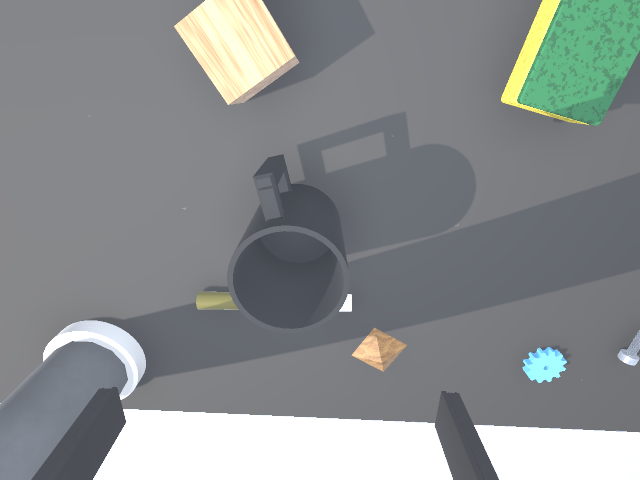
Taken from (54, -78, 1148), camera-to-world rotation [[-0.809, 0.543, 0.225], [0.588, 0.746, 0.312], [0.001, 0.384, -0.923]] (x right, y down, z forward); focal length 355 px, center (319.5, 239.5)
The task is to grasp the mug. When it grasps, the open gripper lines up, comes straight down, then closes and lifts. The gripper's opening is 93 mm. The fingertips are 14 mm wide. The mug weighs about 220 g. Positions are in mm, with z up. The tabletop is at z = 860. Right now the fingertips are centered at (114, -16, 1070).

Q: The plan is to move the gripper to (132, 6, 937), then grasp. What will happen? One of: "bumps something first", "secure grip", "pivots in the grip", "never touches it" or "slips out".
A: secure grip

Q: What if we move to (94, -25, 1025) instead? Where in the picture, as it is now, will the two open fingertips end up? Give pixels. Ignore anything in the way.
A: (197, 273) and (434, 276)

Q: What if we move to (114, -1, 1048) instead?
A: (184, 379) and (438, 382)
